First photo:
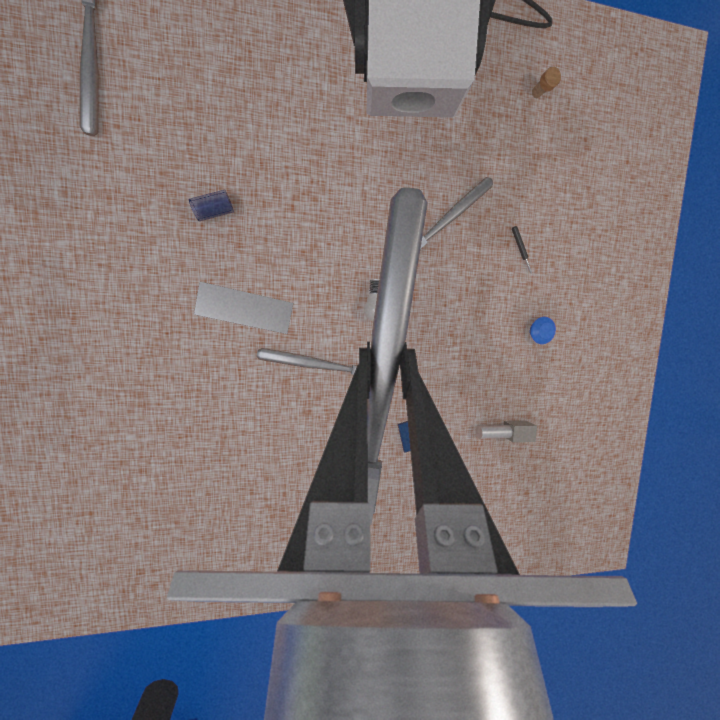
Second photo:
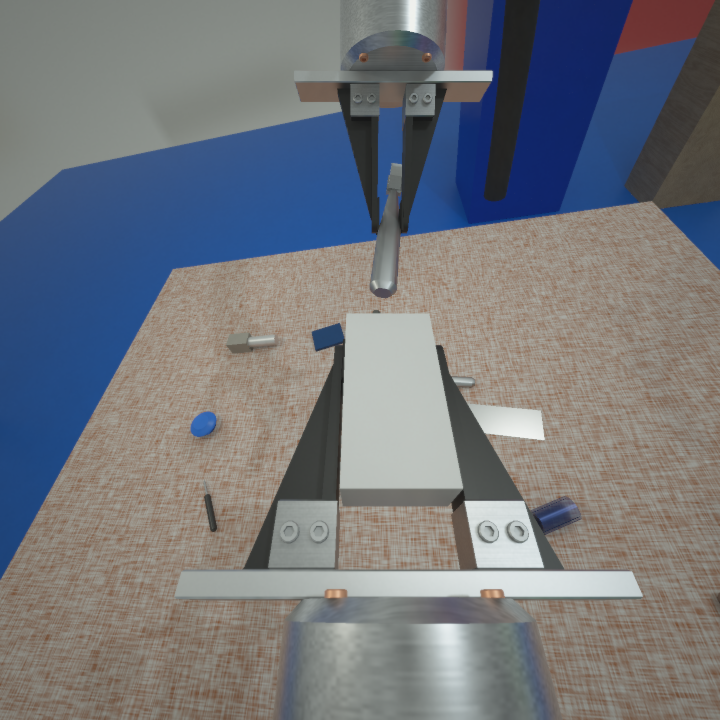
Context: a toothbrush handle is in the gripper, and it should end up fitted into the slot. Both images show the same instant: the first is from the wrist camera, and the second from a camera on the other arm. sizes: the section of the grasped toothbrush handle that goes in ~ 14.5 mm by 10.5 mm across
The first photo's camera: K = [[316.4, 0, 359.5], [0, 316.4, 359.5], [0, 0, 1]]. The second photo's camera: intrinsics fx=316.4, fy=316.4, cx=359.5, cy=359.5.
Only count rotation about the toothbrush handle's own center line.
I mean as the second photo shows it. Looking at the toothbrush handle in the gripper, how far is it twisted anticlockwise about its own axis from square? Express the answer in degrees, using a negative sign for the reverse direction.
-6
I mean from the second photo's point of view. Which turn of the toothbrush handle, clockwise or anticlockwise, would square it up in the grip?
Anticlockwise
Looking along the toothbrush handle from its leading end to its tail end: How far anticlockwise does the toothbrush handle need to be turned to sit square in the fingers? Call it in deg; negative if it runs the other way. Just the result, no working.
+6
